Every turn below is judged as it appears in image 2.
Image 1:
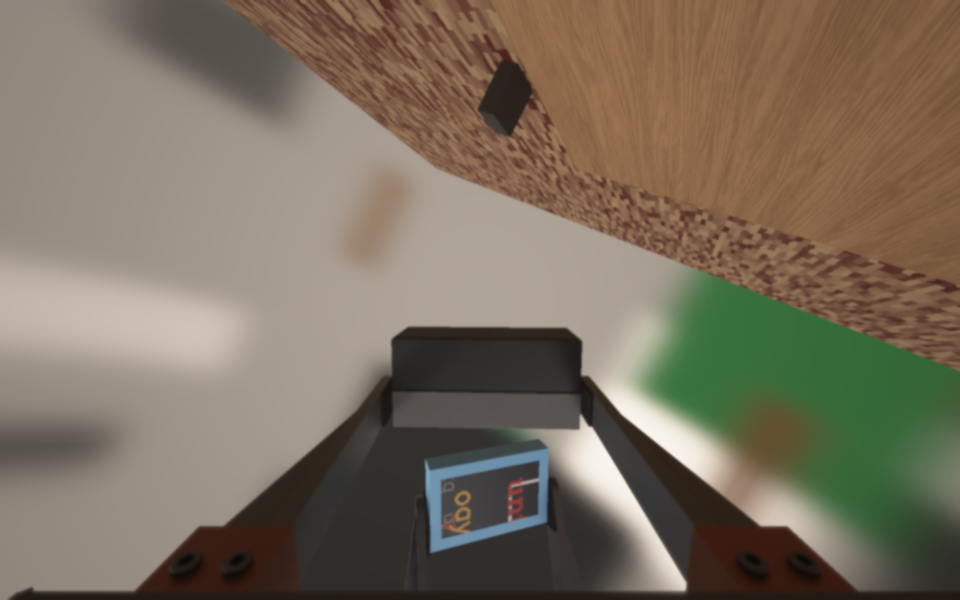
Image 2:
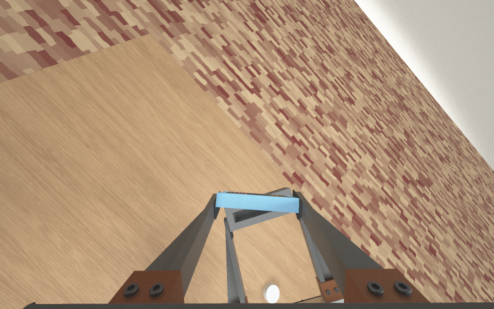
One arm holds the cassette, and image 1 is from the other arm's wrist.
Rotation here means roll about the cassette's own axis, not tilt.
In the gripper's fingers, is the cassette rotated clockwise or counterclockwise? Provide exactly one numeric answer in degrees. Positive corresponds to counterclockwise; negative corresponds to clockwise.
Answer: -5

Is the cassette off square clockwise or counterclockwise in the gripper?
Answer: clockwise
